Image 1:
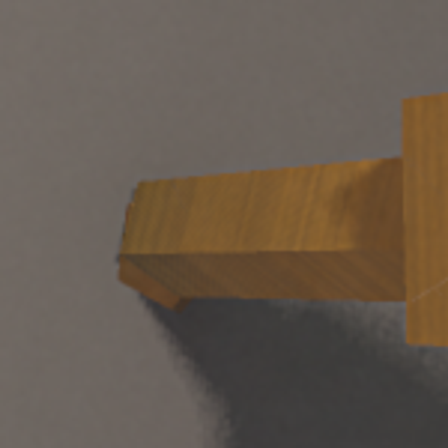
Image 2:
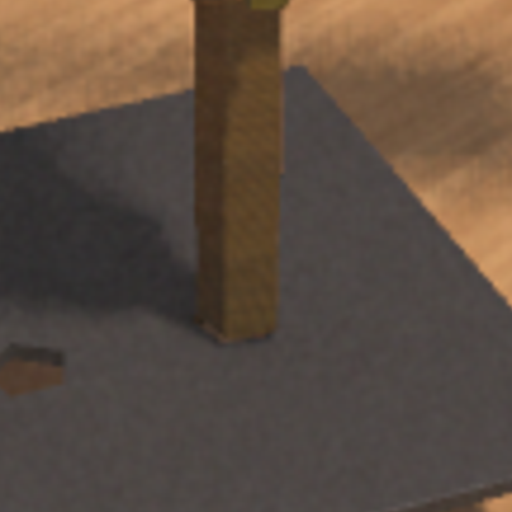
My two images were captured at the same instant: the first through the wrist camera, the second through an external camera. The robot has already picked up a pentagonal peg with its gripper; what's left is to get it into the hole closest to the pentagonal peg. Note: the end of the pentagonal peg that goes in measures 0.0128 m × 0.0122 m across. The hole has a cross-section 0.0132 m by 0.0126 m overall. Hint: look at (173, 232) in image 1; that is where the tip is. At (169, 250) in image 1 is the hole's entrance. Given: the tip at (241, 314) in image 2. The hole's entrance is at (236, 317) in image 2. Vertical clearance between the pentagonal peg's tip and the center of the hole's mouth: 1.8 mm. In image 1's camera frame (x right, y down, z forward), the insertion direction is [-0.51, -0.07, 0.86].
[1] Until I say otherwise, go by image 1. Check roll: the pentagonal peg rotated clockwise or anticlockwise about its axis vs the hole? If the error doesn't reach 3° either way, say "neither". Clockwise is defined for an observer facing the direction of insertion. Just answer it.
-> clockwise
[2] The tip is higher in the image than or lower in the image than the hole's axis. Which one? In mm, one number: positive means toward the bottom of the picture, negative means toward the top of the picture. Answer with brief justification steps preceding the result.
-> Tip at (173, 232), hole at (169, 250)
Gap along the axis ≈ 1.8 mm
Pushed straight in, it lands at (166, 233)
Its miss has a component of 17.2 px toward the top of the picture
Scale that way ≈ 9.34 px/mm
Offset = 17.2 / 9.34 = 1.8 mm
Final answer: -1.8
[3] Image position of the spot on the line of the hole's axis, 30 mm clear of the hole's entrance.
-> (308, 247)
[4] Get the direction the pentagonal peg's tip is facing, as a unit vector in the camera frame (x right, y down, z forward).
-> [-0.51, -0.07, 0.86]
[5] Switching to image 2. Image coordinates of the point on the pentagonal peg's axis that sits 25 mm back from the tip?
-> (241, 174)
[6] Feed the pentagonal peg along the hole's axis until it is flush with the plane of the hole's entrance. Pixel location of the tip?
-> (241, 324)
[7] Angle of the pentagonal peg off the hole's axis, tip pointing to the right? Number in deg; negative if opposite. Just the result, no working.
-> 0
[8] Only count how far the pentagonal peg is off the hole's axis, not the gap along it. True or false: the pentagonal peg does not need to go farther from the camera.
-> False
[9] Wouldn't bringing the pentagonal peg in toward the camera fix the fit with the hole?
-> No
